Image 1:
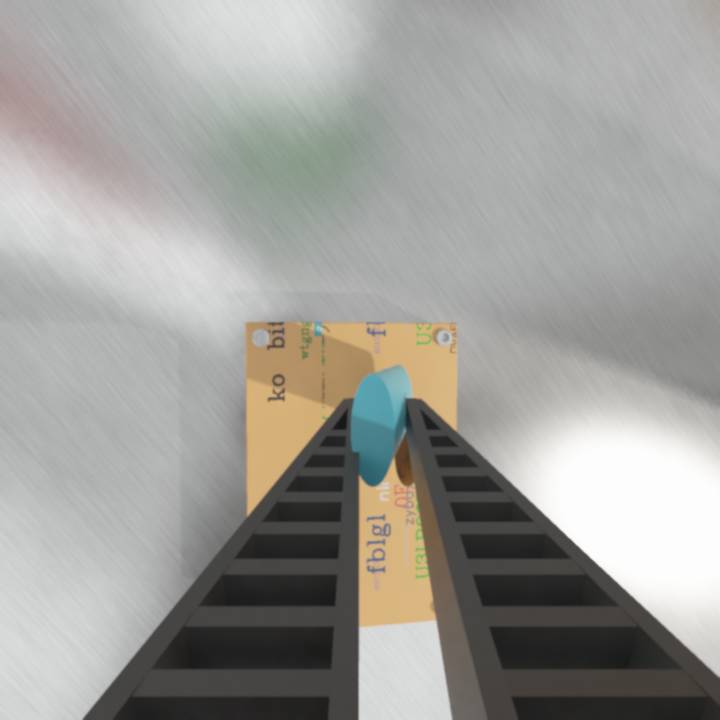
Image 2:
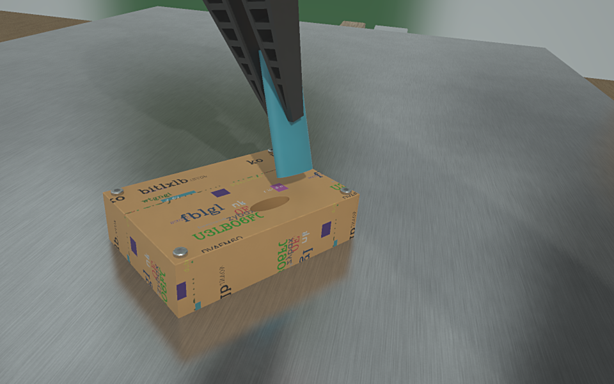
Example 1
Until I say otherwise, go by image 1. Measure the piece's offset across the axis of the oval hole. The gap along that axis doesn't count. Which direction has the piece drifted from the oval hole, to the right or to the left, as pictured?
It has drifted to the left.
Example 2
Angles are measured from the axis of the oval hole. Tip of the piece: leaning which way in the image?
Right
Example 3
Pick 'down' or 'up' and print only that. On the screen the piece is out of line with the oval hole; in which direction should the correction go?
down
